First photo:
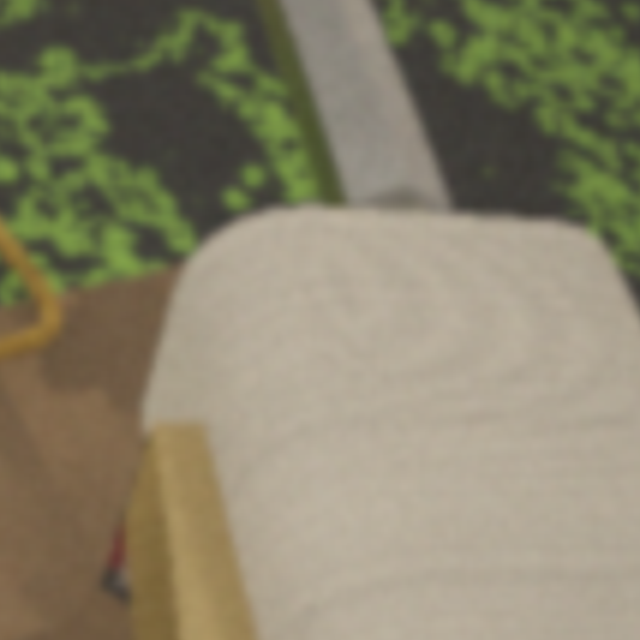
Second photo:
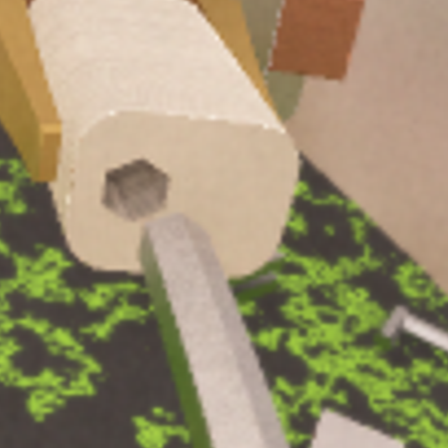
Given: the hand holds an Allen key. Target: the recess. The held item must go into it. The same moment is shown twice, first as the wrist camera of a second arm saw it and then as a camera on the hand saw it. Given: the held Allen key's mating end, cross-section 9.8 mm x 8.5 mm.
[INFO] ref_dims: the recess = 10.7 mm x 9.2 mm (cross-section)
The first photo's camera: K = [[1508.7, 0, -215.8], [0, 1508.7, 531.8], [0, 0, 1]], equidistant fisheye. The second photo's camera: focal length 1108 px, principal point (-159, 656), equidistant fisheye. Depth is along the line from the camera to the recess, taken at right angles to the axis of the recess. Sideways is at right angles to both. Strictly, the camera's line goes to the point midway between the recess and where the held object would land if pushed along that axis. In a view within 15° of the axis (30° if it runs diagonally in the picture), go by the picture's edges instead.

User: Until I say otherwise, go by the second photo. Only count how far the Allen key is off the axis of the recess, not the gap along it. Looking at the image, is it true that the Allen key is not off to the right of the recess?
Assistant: No
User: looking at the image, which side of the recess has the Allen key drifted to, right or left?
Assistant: right
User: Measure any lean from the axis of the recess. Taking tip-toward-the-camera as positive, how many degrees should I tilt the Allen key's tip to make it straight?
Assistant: 3 degrees
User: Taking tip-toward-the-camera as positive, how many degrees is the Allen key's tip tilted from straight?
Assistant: -3 degrees
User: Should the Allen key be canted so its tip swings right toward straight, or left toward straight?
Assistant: Left
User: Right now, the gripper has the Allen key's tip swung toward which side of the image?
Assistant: Right
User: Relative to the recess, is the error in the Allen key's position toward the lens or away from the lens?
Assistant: Away from the lens
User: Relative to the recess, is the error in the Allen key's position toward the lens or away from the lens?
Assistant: Away from the lens
